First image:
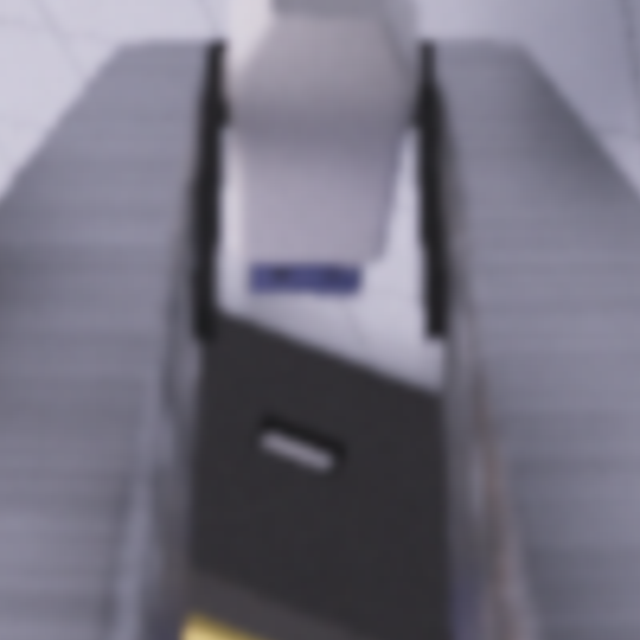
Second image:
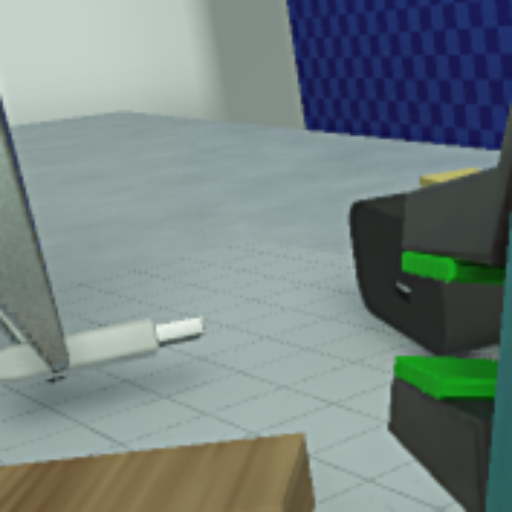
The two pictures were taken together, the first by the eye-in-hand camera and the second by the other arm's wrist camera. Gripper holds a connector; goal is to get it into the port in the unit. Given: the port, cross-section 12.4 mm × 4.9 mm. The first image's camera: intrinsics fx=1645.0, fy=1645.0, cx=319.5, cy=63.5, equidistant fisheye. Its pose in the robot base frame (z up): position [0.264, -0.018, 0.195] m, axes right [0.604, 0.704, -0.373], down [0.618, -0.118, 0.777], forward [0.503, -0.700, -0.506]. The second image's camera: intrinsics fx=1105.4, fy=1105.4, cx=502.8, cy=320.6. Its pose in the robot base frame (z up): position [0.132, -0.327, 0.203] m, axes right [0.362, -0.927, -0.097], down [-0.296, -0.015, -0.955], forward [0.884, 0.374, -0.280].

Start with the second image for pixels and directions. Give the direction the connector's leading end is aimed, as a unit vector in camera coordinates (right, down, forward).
[0.90, -0.20, 0.39]

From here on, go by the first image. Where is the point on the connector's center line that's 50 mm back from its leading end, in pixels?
[326, 8]

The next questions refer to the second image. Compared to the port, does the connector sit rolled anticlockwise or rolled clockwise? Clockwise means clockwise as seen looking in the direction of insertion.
Anticlockwise

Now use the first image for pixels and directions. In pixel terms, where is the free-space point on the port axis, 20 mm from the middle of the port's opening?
[305, 392]

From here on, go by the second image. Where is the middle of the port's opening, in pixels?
[401, 291]

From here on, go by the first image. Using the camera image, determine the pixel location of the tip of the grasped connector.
[304, 277]

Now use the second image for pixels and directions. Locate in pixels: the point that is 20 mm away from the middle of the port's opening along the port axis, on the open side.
[335, 305]

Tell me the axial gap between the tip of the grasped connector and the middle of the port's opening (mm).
58 mm

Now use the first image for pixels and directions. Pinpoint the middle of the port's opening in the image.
[299, 443]

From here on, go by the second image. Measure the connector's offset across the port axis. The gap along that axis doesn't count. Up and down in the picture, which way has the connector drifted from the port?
Up

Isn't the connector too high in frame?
Yes

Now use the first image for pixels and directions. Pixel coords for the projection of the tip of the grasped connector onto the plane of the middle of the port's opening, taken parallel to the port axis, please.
[290, 452]

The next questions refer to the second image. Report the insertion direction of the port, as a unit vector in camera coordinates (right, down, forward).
[0.90, -0.20, 0.39]

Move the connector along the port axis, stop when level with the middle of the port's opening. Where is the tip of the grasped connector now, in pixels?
[401, 286]

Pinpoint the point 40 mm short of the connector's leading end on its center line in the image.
[41, 360]

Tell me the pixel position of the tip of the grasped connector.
[200, 327]

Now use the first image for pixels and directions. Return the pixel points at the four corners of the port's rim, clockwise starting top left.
[264, 411], [348, 444], [335, 476], [250, 442]
